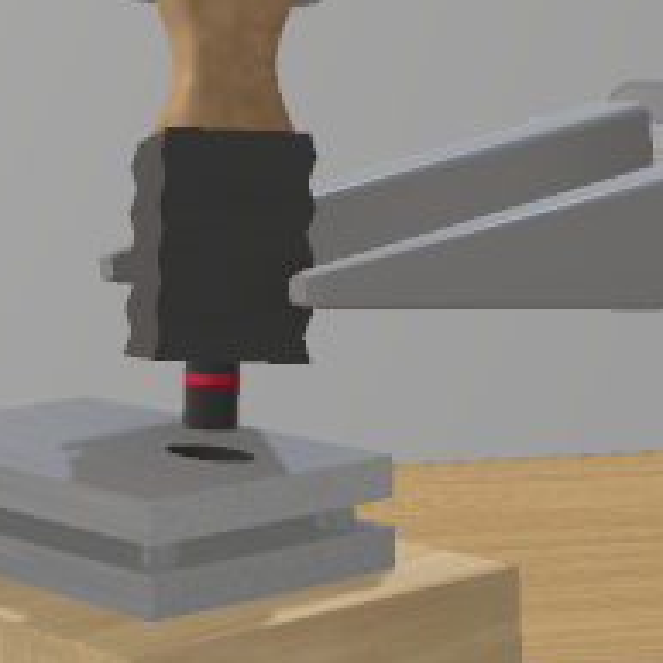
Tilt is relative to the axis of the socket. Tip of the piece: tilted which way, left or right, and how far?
4° to the left

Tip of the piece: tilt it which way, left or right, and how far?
4° to the right

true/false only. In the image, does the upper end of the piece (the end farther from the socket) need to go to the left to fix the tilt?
true

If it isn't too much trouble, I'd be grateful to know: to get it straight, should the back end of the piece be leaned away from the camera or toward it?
Toward
